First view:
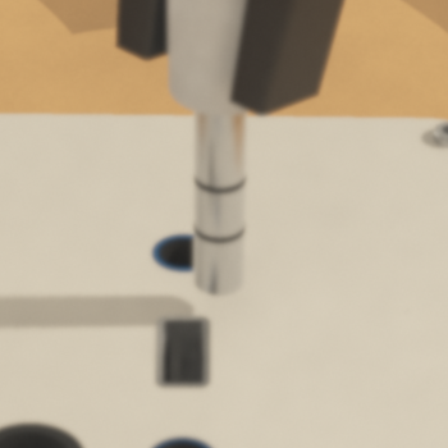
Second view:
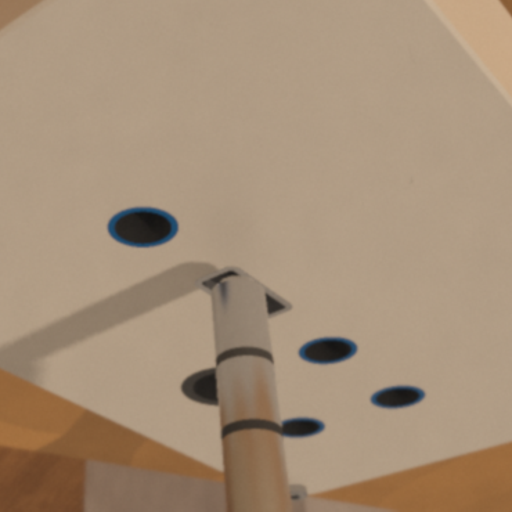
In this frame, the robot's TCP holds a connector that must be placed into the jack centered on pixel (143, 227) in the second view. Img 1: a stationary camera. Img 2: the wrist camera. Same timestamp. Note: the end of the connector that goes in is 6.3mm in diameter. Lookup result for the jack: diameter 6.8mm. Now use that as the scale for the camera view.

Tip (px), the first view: [218, 285]
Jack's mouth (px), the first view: [184, 253]
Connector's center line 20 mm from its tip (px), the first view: [220, 155]
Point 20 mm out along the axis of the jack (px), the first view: [184, 125]
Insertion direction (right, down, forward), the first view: [-0.07, 0.79, 0.60]
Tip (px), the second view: [236, 285]
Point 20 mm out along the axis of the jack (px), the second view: [143, 402]
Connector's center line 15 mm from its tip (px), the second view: [249, 416]
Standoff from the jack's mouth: 0.4 cm
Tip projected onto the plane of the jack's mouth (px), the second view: [234, 256]
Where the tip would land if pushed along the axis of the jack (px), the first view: [218, 310]
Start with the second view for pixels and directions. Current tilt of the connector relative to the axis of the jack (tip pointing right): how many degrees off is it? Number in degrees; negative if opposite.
0
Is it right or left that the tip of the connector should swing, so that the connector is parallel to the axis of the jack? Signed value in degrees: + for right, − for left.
0
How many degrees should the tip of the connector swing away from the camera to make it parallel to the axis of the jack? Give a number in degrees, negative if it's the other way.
0
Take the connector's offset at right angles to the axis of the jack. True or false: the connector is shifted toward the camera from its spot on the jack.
False
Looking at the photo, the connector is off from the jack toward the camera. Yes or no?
No
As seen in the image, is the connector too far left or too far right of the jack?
Too far right
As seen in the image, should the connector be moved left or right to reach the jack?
Left
